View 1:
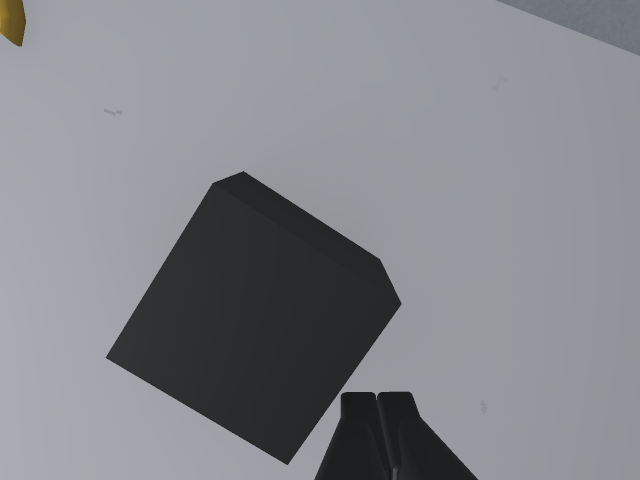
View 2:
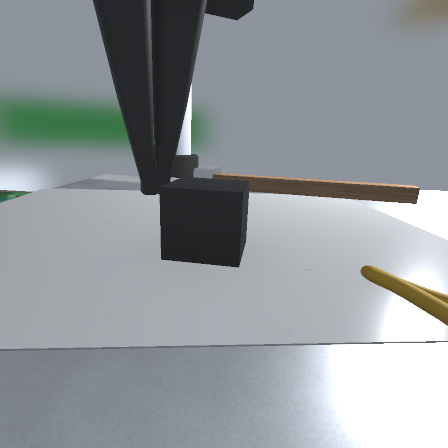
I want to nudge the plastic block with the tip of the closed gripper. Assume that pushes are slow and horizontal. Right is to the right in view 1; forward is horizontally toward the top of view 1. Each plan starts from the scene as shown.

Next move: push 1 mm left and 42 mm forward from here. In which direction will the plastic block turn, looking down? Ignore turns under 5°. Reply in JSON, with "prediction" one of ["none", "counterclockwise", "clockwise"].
{"prediction": "counterclockwise"}

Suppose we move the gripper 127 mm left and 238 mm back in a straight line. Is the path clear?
Yes.

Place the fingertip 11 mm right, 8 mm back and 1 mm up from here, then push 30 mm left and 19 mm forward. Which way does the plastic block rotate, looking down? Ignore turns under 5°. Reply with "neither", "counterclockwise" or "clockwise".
clockwise

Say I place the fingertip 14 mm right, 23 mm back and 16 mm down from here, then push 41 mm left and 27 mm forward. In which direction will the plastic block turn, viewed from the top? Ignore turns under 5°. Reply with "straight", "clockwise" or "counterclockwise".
clockwise

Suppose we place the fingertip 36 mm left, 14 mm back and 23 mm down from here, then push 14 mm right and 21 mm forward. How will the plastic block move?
It slides, and turns counterclockwise by about 30° (seen from above).

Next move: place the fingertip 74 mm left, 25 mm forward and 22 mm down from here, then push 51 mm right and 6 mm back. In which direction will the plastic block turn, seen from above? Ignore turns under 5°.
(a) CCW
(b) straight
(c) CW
a

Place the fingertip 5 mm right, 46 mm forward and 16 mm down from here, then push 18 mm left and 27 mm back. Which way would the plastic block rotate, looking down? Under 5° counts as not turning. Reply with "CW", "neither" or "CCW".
CW

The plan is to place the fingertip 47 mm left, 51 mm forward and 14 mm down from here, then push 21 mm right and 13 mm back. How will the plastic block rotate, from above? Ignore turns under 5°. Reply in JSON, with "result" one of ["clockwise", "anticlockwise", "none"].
{"result": "clockwise"}

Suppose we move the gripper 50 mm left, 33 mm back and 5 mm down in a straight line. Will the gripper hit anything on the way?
Yes

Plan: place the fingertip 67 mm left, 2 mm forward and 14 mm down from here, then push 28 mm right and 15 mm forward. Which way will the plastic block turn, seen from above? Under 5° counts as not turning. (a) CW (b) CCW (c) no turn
a

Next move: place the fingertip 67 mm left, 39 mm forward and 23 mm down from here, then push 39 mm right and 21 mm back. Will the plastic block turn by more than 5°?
Yes

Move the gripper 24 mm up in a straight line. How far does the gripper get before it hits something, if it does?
All the way

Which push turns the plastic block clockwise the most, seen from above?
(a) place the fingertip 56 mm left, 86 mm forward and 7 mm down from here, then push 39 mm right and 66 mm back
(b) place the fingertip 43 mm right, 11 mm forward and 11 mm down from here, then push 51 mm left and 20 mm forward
(a)
